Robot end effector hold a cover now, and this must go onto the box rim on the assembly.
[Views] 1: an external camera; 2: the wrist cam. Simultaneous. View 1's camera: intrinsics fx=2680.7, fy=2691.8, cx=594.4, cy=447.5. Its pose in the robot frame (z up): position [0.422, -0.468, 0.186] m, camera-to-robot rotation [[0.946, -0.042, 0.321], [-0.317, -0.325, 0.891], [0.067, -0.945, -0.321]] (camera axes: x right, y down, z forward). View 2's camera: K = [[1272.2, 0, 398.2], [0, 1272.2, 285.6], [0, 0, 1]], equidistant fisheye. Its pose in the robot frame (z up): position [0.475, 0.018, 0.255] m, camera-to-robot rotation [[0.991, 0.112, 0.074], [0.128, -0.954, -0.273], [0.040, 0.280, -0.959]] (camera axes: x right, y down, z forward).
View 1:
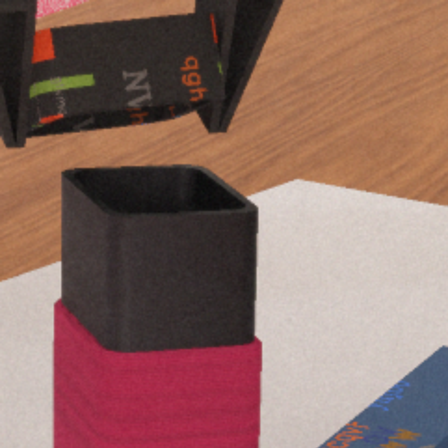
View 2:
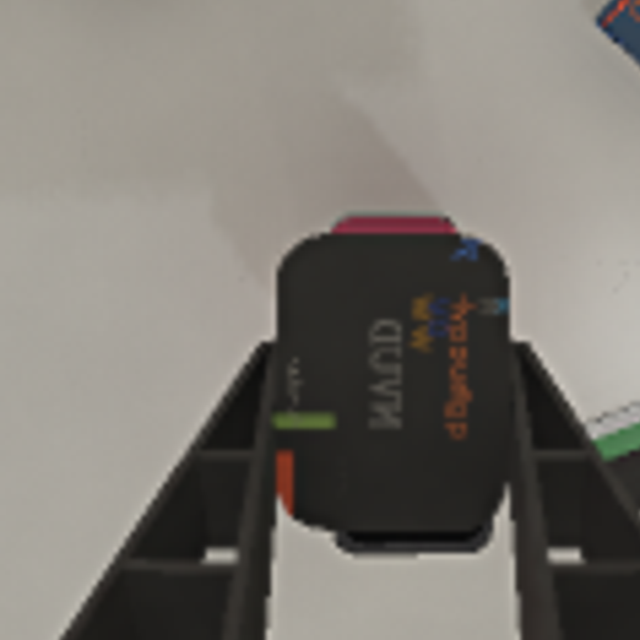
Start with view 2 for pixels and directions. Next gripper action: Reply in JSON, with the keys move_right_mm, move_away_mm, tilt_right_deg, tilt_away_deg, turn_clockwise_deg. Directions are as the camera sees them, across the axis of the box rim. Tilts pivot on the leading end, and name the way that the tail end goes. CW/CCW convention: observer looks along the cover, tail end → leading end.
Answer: {"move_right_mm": 1.2, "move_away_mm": 15.6, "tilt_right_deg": 3, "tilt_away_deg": 19, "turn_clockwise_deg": 0}
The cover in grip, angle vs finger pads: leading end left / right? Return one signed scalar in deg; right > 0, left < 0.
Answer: 2
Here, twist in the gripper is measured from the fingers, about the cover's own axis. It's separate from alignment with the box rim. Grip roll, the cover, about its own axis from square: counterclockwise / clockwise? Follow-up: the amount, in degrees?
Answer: 0°
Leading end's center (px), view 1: (113, 119)
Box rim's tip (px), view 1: (158, 189)
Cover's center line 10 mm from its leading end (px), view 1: (103, 57)
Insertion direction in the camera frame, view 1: [-0.07, 0.94, 0.32]
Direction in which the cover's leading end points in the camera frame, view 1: [0.15, 0.99, 0.07]
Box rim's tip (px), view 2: (413, 458)
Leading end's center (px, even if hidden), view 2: (396, 379)
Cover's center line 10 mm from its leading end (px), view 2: (392, 382)
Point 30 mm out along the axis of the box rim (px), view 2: (426, 554)
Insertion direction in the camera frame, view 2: [-0.04, -0.28, 0.96]
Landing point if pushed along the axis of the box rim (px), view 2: (393, 360)
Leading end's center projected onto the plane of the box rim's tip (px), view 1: (112, 168)
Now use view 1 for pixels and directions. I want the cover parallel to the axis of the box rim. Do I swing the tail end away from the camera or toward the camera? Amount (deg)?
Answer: Toward, 16°
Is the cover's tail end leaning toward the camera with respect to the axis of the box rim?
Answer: No
